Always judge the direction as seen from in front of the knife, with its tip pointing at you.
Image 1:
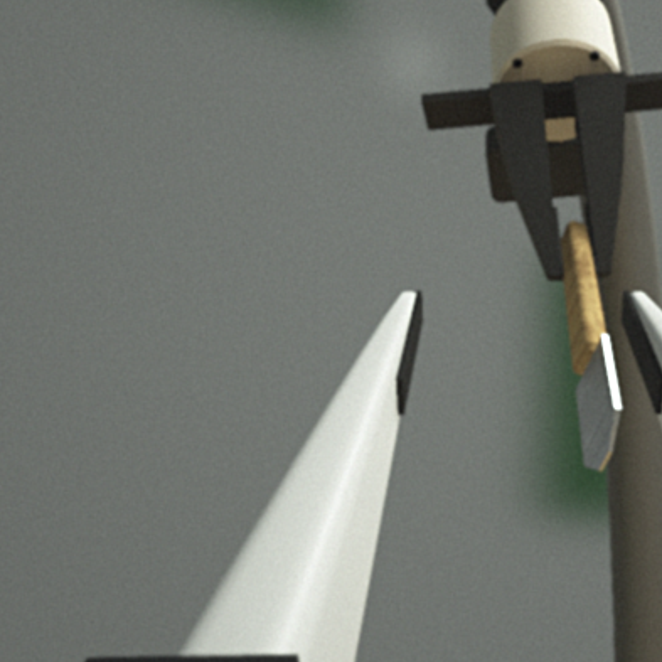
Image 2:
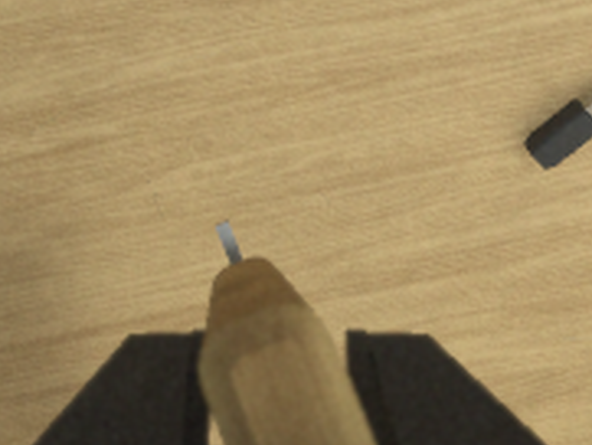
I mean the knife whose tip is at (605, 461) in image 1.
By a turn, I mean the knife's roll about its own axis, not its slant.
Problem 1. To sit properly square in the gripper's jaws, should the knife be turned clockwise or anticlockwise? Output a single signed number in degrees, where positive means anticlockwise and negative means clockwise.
22

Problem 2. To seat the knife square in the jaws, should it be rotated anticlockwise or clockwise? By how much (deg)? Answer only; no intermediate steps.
22° anticlockwise

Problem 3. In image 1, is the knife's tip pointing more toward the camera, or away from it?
toward
